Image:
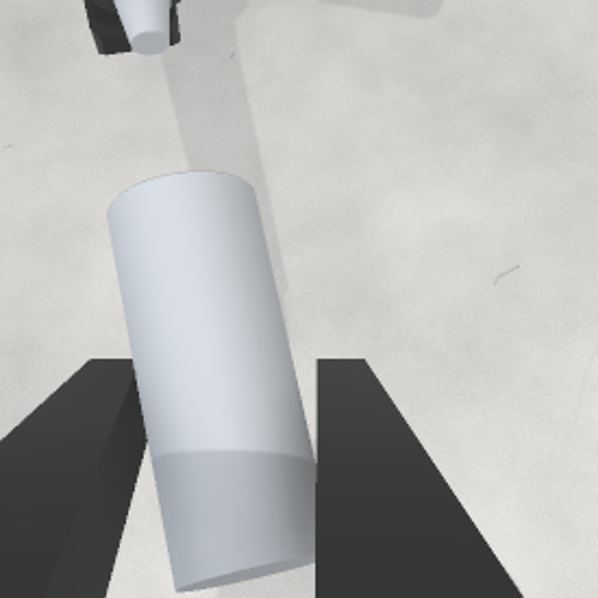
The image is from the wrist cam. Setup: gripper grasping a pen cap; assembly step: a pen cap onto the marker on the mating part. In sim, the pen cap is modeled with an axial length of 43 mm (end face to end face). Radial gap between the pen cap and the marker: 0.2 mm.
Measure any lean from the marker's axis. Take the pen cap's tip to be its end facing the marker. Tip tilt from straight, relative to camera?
3° toward the camera.
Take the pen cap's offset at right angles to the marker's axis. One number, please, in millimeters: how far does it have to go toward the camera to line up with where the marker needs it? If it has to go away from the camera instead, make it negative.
+5.8 mm
